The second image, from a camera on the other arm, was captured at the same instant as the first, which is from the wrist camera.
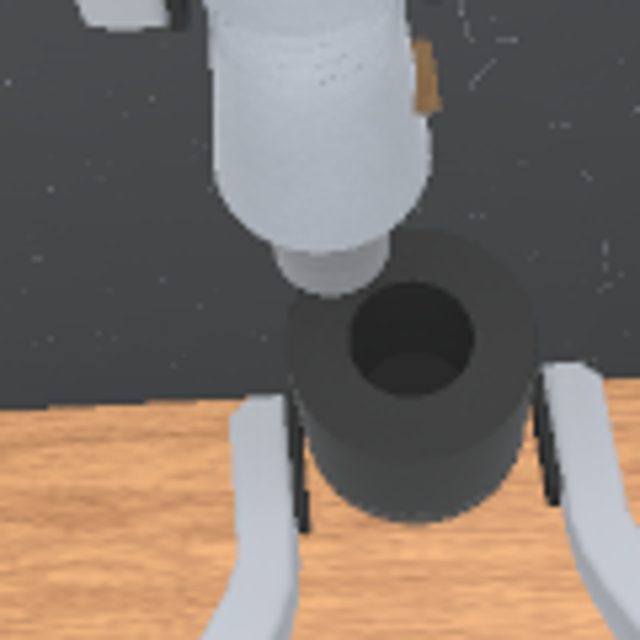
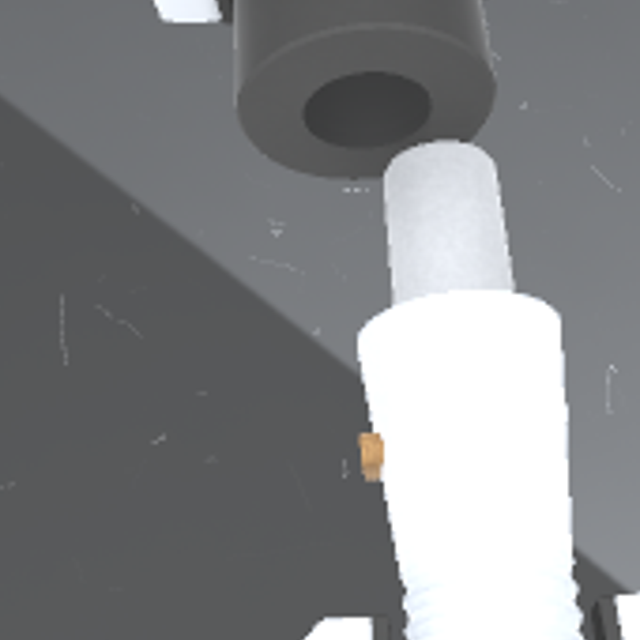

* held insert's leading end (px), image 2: (438, 172)
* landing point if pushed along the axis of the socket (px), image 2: (438, 166)
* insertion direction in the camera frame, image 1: [0.07, 0.40, 0.92]
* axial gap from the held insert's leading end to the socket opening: 0.8 mm
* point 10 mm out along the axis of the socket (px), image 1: (409, 297)
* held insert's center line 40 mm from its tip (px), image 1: (307, 22)
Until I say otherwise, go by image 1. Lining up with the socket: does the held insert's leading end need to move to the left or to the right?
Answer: right
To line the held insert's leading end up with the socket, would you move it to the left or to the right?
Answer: right
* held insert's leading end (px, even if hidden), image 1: (331, 244)
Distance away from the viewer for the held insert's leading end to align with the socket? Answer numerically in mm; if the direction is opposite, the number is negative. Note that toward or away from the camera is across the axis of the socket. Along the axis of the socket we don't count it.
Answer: -10.9
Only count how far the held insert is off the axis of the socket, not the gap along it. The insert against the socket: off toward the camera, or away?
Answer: away
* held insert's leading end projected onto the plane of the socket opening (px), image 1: (332, 247)
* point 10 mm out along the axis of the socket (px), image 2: (376, 200)
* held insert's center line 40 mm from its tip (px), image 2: (485, 557)
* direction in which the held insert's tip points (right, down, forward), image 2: [-0.07, -0.86, 0.50]
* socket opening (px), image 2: (367, 112)
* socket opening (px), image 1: (411, 338)
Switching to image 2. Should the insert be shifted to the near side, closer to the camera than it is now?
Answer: Yes
